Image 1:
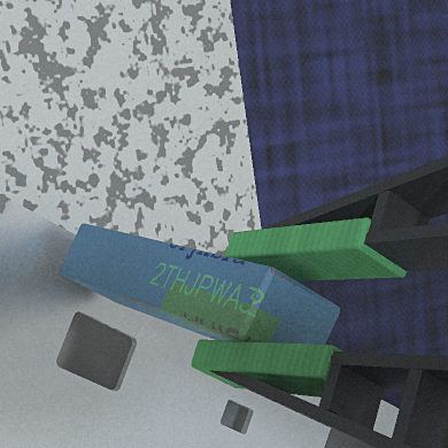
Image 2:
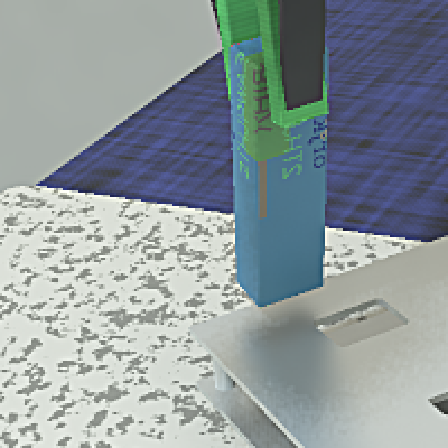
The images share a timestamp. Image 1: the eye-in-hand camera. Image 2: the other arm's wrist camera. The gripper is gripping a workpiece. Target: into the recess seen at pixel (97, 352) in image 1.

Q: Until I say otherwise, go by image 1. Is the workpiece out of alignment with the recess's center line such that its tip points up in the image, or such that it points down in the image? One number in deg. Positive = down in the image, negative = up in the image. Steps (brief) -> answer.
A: Tip at (99, 263)
50 mm back along its center line: (239, 306)
If it were straight, that would be at (251, 271)
The difference has a component of 36.6 px down in the image
At about 5.68 px/mm, that's 36.6 / 5.68 = 6.4 mm
Its back end leans asin(6.4 / 50) = 7° that way, so its tip points up in the image
=> -7
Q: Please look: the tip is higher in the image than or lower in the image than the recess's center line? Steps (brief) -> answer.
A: Tip at (99, 263), recess at (97, 352)
Gap along the axis ≈ 5.7 mm
Pushed straight in, it lands at (86, 262)
Its miss has a component of 87.0 px up in the image
Scale that way ≈ 4.29 px/mm
Offset = 87.0 / 4.29 = 20.3 mm
=> Higher
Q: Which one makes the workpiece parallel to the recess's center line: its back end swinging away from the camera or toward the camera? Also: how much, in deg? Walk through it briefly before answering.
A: If it were straight, the workpiece would be seen about 32° from end-on
It's seen about 31° from end-on
Its back end leans 32 - 31 = 1° toward the camera, so its tip points away from the camera
=> 1 deg away
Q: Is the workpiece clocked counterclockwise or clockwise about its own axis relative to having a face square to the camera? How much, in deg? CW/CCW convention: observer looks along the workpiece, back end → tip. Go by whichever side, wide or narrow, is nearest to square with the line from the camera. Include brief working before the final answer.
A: Across its tip, its midline runs from (89, 285) to (109, 241)
Square to the camera, that would run from (92, 286) to (106, 240)
So it's rolled about 9° clockwise
=> 9 deg clockwise
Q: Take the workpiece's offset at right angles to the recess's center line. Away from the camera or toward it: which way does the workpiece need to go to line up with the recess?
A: away
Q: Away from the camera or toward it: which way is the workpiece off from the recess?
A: toward
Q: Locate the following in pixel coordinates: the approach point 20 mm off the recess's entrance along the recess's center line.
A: (147, 362)
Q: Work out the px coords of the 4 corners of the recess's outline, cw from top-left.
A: (76, 309), (138, 339), (118, 393), (54, 365)
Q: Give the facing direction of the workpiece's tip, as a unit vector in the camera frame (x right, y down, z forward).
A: [-0.44, -0.20, 0.88]
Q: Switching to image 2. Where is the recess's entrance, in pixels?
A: (360, 322)
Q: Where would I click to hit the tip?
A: (279, 285)
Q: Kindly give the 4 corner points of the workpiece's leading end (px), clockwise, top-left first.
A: (239, 283), (298, 264), (320, 287), (260, 307)
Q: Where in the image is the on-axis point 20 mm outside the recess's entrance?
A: (357, 248)
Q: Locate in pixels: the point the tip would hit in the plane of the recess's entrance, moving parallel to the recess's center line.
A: (281, 305)
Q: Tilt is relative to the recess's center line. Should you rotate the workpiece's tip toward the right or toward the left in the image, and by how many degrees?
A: Toward the right, 4°
